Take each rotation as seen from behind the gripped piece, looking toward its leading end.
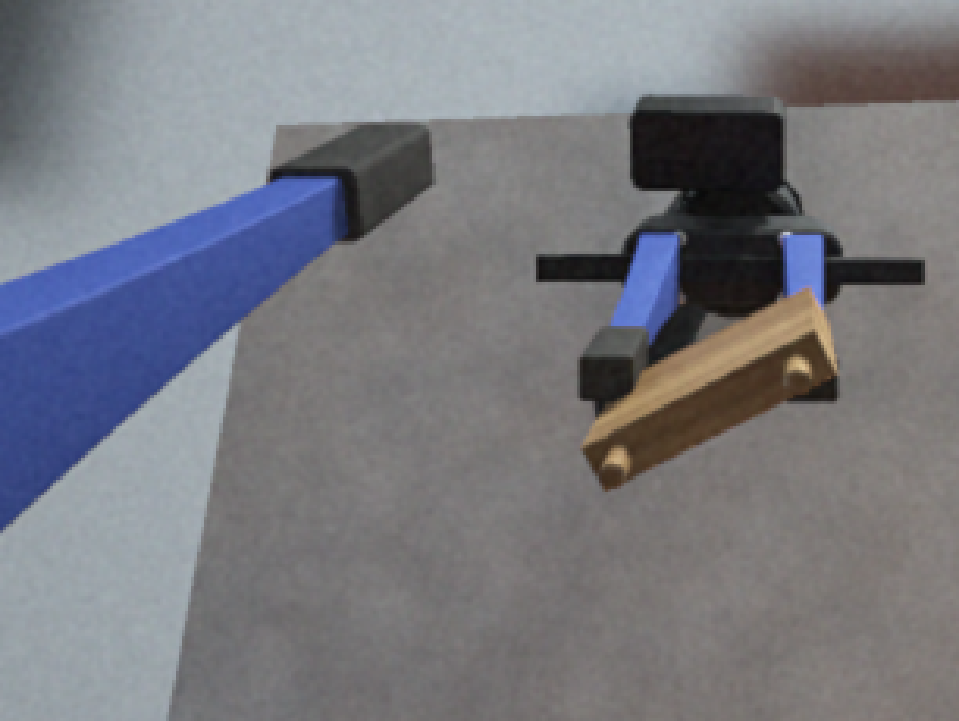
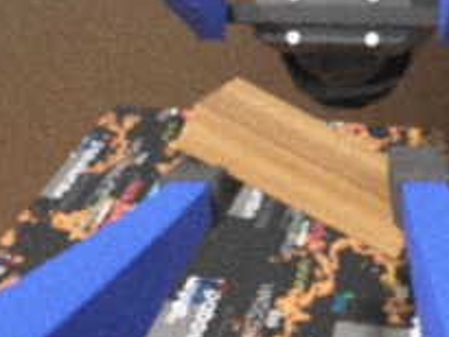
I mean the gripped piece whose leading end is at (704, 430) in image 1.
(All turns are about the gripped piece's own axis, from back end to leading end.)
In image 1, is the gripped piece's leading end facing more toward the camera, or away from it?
toward
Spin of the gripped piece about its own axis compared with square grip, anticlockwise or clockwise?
clockwise
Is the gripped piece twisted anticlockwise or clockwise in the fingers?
clockwise
